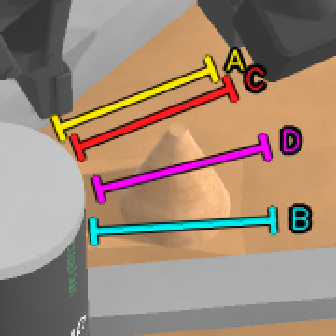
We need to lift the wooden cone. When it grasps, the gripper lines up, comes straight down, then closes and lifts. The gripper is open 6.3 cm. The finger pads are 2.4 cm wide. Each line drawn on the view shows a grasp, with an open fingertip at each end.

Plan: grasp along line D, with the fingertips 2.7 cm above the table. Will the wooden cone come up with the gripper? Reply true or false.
true
